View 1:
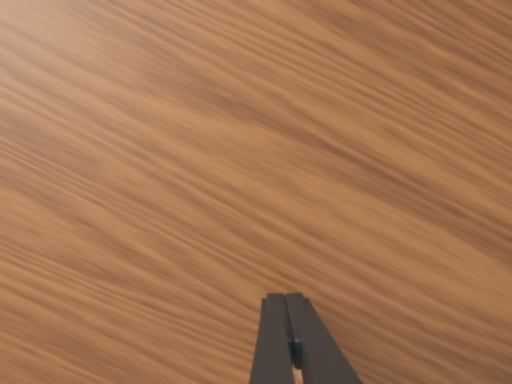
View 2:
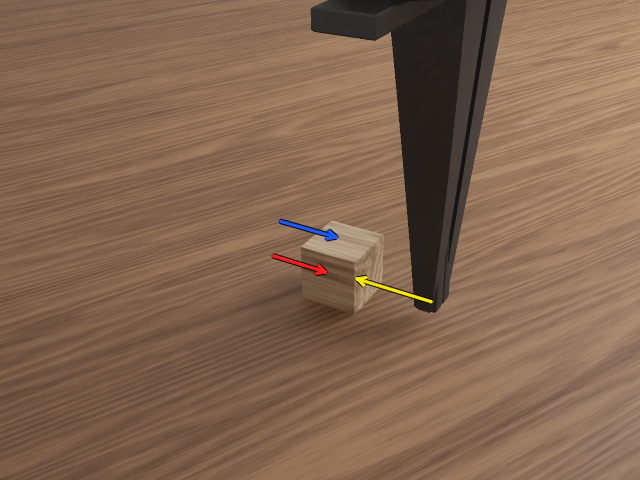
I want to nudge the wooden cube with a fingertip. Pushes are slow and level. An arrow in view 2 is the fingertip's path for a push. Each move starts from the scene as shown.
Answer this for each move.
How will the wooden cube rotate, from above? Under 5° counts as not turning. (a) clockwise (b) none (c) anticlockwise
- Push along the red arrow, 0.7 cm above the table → b
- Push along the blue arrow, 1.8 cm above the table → a
